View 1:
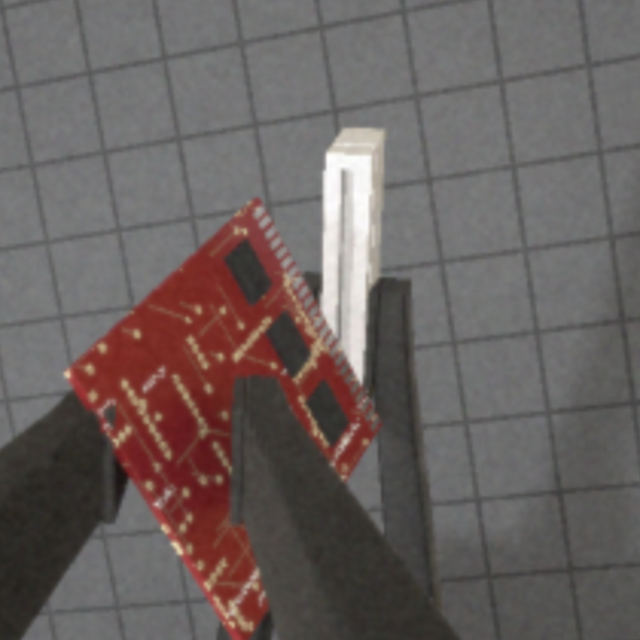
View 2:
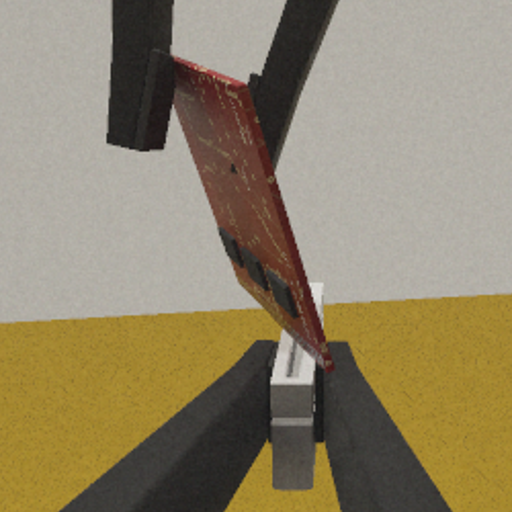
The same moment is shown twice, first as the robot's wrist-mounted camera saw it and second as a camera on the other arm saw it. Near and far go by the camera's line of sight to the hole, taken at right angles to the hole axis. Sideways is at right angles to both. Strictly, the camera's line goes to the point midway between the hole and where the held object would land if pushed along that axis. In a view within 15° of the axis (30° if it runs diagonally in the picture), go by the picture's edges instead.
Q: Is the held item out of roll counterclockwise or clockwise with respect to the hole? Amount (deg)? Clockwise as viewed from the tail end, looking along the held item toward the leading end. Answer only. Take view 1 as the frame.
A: 28.1° counterclockwise

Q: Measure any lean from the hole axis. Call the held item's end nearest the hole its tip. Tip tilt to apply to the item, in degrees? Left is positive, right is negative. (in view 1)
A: +9.4°

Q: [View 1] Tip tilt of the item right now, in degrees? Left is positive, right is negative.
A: -9.4°

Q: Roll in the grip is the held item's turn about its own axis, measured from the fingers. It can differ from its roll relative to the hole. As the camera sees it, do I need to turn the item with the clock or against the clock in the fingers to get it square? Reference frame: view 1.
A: with

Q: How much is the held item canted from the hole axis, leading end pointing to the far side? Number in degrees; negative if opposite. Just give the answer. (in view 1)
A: -14.8

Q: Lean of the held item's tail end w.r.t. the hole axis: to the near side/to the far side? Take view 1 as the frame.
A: Far side

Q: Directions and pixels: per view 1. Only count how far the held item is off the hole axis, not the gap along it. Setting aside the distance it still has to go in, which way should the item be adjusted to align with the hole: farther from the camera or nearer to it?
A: Nearer

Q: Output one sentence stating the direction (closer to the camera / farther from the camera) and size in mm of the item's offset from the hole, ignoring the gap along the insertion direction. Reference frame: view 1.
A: The item is 3 mm farther from the camera.
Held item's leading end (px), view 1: [319, 314]
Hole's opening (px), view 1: [343, 303]
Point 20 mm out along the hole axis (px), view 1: [325, 347]
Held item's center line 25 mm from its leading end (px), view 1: [257, 391]
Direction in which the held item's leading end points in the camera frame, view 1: [0.41, -0.48, 0.78]
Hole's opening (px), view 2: [301, 325]
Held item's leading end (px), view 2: [281, 322]
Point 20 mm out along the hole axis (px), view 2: [300, 236]
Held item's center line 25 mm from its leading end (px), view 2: [246, 219]
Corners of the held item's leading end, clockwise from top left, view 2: [239, 284], [245, 282], [334, 369], [327, 373]
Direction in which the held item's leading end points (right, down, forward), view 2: [0.20, 0.84, 0.50]
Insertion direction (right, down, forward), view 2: [-0.03, 0.94, 0.33]
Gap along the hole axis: 1 mm
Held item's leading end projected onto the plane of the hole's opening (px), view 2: [281, 328]
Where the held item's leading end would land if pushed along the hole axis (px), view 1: [320, 311]
